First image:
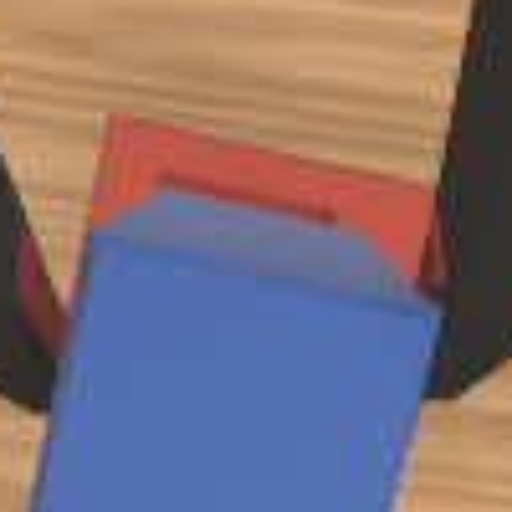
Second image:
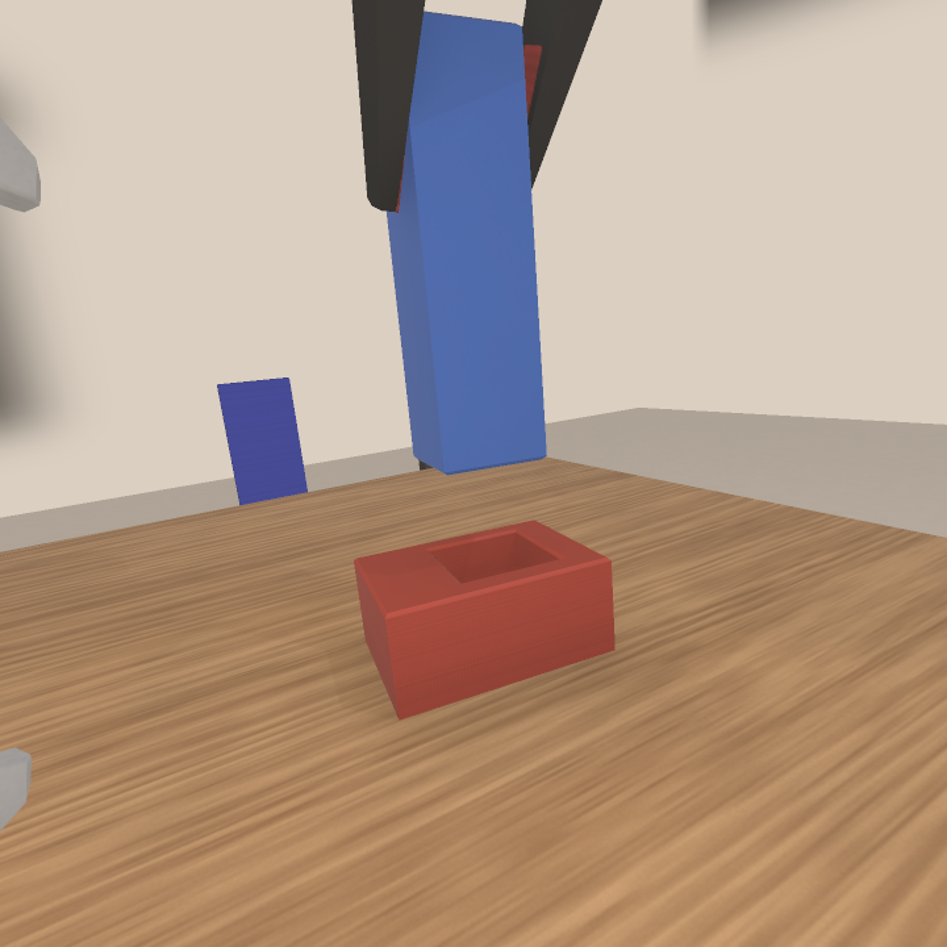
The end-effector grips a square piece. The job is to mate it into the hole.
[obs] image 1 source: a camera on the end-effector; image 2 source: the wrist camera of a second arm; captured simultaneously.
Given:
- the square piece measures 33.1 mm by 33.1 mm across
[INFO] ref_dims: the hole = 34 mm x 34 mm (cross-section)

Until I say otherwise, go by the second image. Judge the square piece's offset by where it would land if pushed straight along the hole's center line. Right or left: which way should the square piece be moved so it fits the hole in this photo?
right
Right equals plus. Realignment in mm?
2.1 mm
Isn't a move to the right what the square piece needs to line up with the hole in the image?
Yes
